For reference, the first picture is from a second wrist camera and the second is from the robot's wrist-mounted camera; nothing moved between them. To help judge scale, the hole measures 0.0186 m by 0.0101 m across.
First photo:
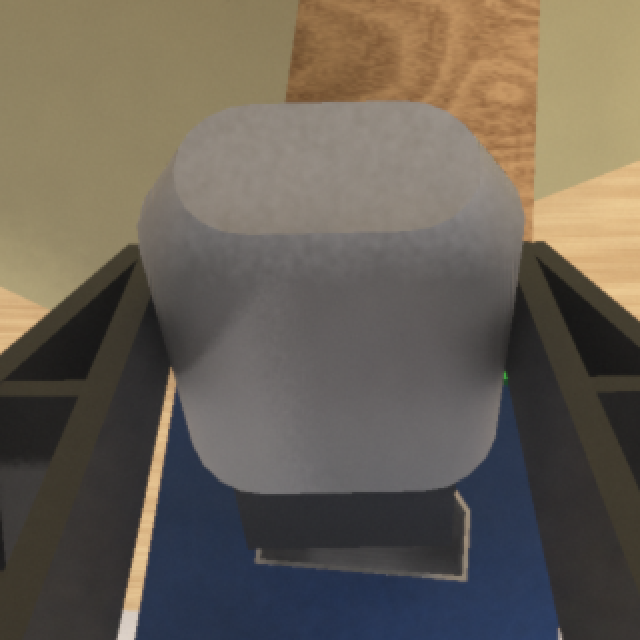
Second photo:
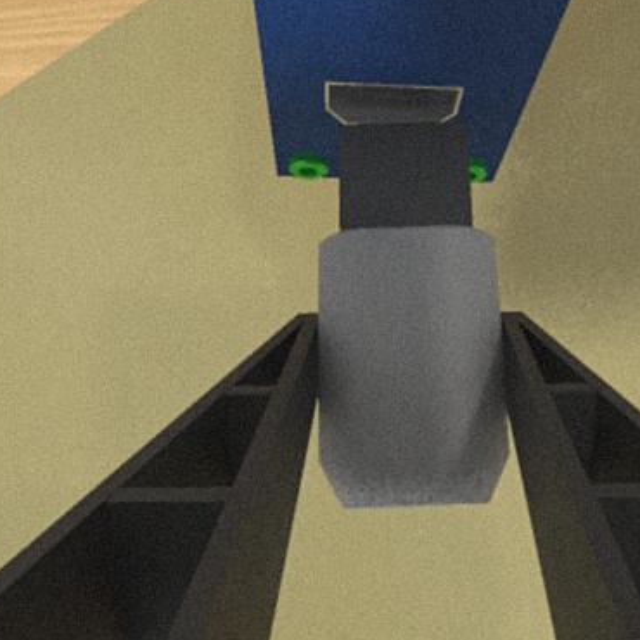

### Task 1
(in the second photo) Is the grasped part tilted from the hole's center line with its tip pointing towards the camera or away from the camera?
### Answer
Towards
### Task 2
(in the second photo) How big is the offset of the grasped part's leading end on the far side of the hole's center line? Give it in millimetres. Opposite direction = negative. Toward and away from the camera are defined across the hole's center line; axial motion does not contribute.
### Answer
-0.4
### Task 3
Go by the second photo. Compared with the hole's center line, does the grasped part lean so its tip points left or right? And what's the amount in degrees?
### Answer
1° left
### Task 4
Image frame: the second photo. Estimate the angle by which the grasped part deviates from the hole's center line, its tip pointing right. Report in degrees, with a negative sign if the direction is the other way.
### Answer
-1
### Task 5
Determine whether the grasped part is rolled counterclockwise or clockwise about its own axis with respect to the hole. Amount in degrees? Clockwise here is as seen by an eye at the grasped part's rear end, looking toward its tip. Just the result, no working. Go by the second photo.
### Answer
6° counterclockwise
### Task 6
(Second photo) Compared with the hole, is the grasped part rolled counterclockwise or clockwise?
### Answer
Counterclockwise
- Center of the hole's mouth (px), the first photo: [365, 514]
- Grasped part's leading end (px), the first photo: [348, 498]
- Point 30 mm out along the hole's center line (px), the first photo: [364, 380]
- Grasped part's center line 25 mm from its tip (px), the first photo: [340, 369]
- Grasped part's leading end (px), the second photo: [403, 138]
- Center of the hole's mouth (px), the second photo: [392, 106]
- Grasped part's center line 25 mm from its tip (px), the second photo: [409, 304]
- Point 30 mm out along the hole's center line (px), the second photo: [395, 299]
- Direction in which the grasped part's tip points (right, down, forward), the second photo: [-0.04, -0.96, 0.27]
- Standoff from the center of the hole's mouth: 5.5 mm
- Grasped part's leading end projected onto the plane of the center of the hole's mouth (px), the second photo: [402, 104]
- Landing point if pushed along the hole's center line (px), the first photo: [349, 519]
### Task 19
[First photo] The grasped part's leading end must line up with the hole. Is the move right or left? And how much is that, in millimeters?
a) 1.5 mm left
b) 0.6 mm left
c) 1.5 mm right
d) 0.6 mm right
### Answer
c
